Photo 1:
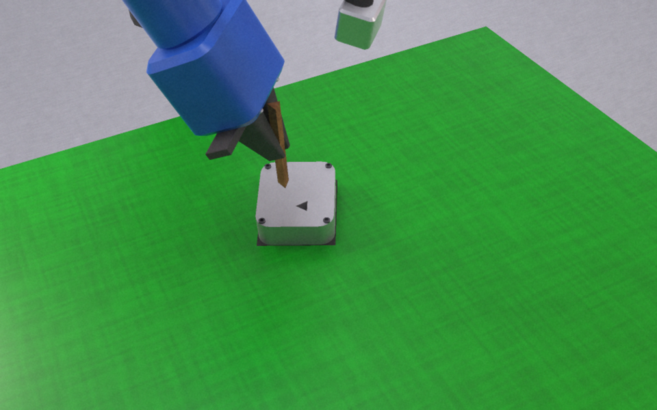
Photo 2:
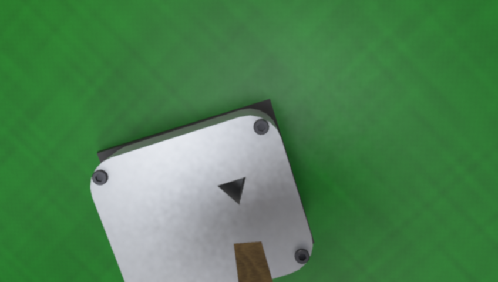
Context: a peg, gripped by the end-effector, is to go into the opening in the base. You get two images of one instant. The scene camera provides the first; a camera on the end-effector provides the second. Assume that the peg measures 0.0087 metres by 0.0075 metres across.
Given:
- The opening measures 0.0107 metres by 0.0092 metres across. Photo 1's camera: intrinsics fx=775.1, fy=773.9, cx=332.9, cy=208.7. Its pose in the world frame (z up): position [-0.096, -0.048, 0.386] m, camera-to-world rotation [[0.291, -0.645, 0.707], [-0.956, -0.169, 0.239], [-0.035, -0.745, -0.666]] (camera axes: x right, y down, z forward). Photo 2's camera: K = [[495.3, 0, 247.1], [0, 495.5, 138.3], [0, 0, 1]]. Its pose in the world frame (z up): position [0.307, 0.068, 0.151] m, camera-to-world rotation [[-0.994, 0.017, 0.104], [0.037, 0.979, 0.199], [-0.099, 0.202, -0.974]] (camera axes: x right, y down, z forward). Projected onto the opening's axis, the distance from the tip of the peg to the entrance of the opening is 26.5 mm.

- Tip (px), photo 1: (284, 183)
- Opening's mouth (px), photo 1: (303, 205)
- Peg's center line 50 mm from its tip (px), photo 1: (278, 138)
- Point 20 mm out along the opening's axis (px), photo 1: (301, 188)
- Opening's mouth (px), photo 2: (234, 189)
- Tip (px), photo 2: (247, 250)
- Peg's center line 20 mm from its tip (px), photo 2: (253, 276)
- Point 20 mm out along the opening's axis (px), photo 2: (232, 206)
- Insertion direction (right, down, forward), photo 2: [0.00, -0.17, 0.99]
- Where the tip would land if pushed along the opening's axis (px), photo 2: (247, 221)
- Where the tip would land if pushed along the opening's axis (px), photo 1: (286, 207)
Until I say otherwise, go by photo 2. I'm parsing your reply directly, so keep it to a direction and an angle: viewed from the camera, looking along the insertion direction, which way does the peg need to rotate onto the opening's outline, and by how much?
counterclockwise 15°
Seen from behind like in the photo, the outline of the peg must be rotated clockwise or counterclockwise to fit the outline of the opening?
counterclockwise
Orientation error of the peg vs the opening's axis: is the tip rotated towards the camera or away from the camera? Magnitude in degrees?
Away, 2°
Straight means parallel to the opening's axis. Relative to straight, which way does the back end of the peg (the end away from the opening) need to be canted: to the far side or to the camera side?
Far side
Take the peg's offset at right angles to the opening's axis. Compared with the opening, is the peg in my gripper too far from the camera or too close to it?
It's too far from the camera.
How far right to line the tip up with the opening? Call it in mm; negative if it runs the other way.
-5
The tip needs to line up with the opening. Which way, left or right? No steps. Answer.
Left
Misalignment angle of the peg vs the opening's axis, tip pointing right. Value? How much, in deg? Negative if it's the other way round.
-4
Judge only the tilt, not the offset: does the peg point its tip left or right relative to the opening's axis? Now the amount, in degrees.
Left, 4°
